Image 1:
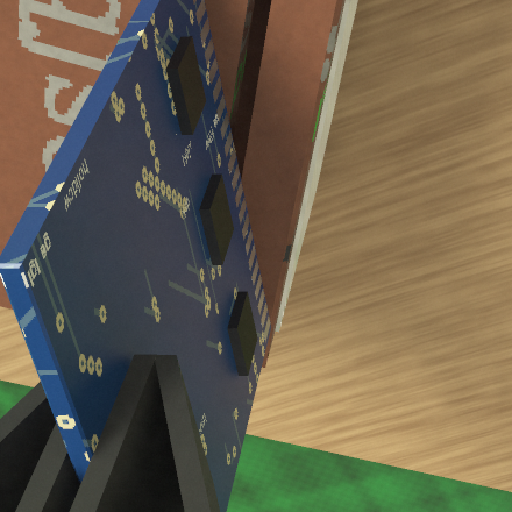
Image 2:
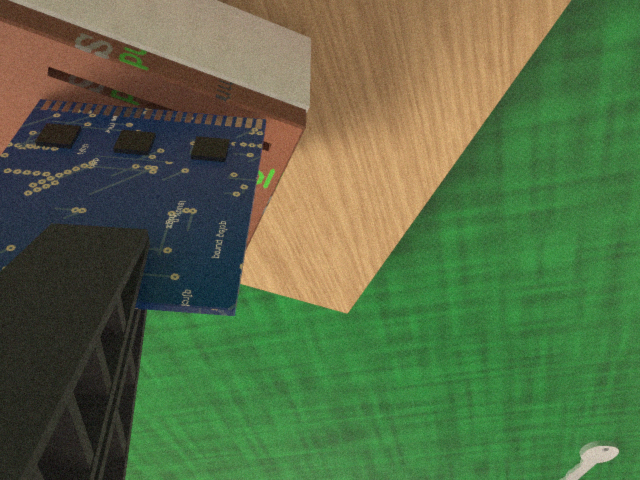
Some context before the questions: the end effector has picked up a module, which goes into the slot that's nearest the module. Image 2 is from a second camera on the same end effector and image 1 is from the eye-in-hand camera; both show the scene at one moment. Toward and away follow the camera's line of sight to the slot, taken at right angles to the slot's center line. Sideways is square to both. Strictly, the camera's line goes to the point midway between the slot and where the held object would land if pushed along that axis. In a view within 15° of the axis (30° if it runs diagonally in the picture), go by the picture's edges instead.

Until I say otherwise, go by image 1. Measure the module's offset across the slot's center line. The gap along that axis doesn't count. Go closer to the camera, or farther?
Farther.

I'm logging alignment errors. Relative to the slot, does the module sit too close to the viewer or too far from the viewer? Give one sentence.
It sits too close to the viewer.

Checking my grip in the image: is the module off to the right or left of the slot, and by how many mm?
Left, 1 mm

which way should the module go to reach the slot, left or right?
right

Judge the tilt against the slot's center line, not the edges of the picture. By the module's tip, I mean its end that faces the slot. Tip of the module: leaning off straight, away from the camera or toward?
Away

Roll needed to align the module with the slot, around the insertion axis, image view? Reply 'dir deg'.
cw 18

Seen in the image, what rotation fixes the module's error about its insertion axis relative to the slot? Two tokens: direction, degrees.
clockwise 18
